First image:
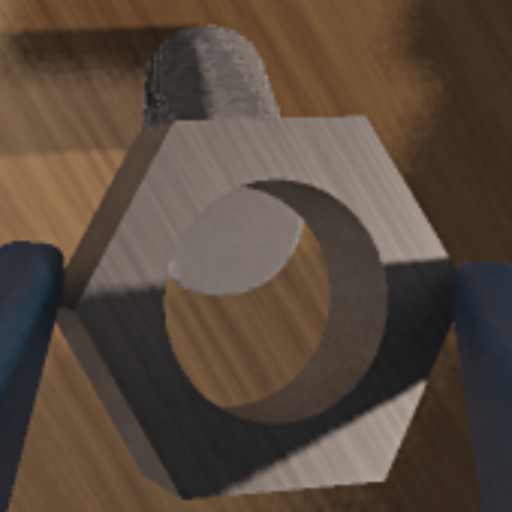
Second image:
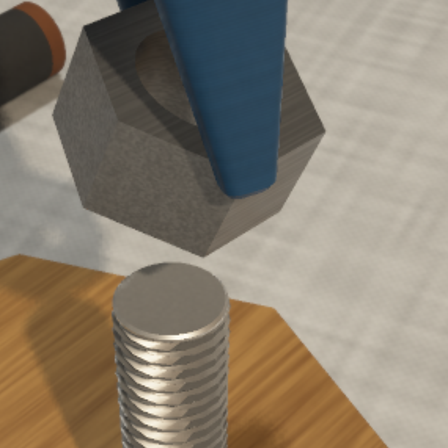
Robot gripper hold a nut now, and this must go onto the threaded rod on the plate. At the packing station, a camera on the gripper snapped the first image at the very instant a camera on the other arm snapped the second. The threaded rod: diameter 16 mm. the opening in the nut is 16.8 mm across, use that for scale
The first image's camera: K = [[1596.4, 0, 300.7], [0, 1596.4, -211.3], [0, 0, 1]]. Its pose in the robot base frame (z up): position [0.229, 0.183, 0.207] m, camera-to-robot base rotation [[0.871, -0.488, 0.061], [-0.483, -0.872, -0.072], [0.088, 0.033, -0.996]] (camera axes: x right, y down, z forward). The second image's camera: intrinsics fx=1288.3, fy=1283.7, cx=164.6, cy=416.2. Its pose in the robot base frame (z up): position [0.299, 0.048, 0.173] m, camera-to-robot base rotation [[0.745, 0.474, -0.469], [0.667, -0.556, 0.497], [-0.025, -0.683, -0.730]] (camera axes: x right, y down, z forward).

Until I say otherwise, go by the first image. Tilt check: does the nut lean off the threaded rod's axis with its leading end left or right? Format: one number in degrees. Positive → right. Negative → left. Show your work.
Leading end at (230, 294)
10 mm back along its center line: (264, 297)
If it were straight, that would be at (236, 341)
The difference has a component of 33.8 px right
At about 13.53 px/mm, that's 33.8 / 13.53 = 2.5 mm
Its tail end leans asin(2.5 / 10) = 14° that way, so its leading end points left
=> -14

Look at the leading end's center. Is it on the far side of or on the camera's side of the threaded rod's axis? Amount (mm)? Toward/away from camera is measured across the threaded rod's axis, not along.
0.1 mm to the camera's side

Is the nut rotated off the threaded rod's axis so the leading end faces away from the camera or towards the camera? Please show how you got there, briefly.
Leading end at (230, 294)
10 mm back along its center line: (264, 297)
If it were straight, that would be at (236, 341)
The difference has a component of 35.5 px towards the camera
At about 13.29 px/mm, that's 35.5 / 13.29 = 2.7 mm
Its tail end leans asin(2.7 / 10) = 16° that way, so its leading end points away from the camera
=> away

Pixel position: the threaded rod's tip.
(222, 216)

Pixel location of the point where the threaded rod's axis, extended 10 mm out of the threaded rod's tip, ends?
(226, 250)

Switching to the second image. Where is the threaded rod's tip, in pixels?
(170, 297)

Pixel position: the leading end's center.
(166, 165)

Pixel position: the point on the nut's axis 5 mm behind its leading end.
(180, 135)

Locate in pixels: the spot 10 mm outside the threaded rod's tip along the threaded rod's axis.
(168, 238)

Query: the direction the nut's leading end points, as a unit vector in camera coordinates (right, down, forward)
[-0.33, 0.56, 0.76]

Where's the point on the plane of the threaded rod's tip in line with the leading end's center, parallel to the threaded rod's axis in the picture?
(170, 296)

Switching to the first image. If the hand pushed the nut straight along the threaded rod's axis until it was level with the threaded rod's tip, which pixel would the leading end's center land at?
(220, 215)
